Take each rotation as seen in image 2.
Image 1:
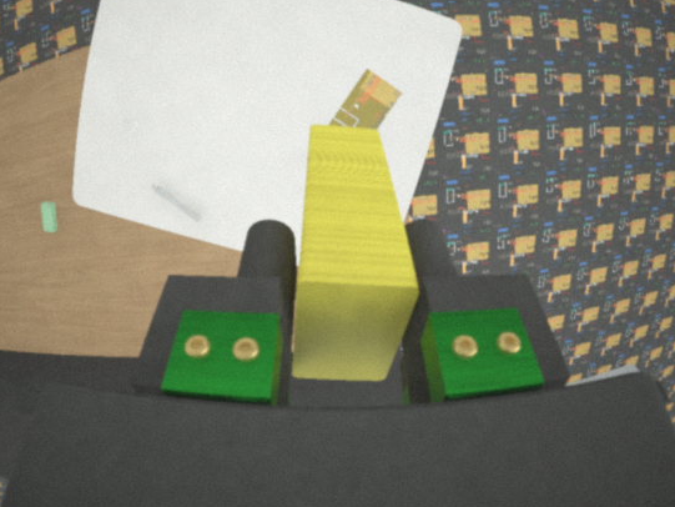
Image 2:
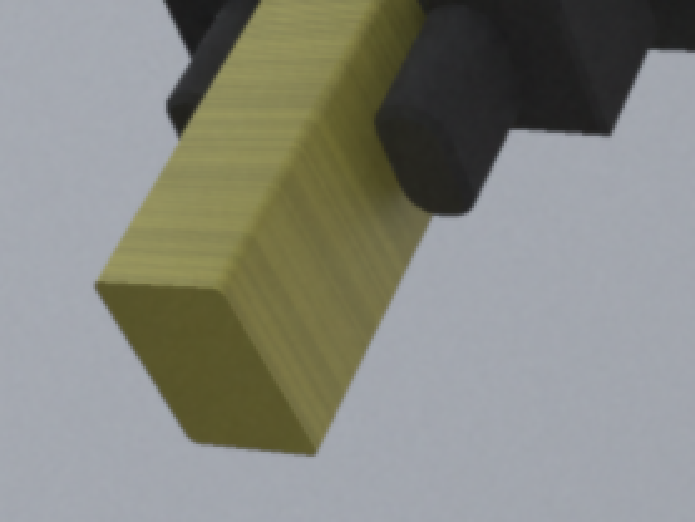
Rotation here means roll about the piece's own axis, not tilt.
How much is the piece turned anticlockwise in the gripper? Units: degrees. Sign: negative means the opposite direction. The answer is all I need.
5

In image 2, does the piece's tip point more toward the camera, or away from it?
toward
